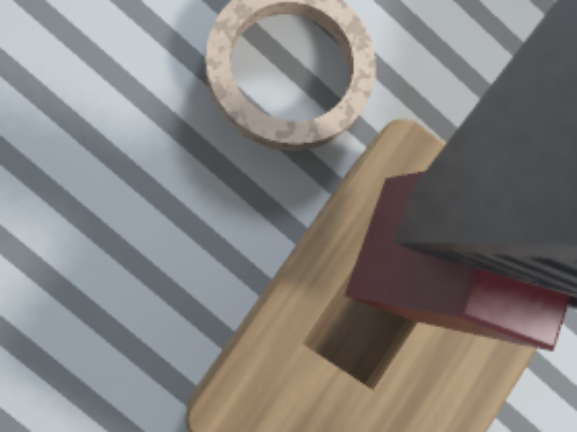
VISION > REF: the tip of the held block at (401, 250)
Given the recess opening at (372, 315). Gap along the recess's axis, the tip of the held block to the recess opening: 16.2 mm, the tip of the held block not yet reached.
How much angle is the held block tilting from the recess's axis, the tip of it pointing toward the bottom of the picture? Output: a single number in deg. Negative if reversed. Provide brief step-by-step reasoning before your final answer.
Tip at (401, 250)
10 mm back along its center line: (422, 251)
If it were straight, that would be at (413, 244)
The difference has a component of 6.3 px toward the bottom of the picture
At about 6.65 px/mm, that's 6.3 / 6.65 = 0.9 mm
Its back end leans asin(0.9 / 10) = 5° that way, so its tip points toward the top of the picture
Answer: -5
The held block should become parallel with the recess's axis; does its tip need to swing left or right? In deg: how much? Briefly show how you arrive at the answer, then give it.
Tip at (401, 250)
10 mm back along its center line: (422, 251)
If it were straight, that would be at (413, 244)
The difference has a component of 9.0 px right
At about 6.57 px/mm, that's 9.0 / 6.57 = 1.4 mm
Its back end leans asin(1.4 / 10) = 8° that way, so its tip points left
Answer: right, 8°
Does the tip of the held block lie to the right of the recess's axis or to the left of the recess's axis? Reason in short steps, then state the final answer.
Tip at (401, 250), recess at (372, 315)
Gap along the axis ≈ 16.2 mm
Pushed straight in, it lands at (383, 259)
Its miss has a component of 10.8 px right
Scale that way ≈ 5.72 px/mm
Offset = 10.8 / 5.72 = 1.9 mm
Answer: right
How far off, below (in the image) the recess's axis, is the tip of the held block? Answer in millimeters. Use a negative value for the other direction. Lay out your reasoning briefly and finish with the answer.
Tip at (401, 250), recess at (372, 315)
Gap along the axis ≈ 16.2 mm
Pushed straight in, it lands at (383, 259)
Its miss has a component of 56.6 px toward the top of the picture
Scale that way ≈ 5.76 px/mm
Offset = 56.6 / 5.76 = 9.8 mm
Answer: -9.8
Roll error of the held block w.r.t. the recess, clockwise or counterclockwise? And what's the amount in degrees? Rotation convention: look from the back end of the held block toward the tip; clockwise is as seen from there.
counterclockwise, 15°
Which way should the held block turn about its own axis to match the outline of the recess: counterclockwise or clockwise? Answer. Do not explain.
clockwise
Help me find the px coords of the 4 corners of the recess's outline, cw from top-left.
(371, 241), (439, 289), (373, 390), (301, 343)
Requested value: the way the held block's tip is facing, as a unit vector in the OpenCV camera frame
[-0.40, 0.00, 0.91]
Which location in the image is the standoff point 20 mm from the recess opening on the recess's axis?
(393, 311)
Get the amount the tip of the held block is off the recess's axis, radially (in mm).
10.0 mm
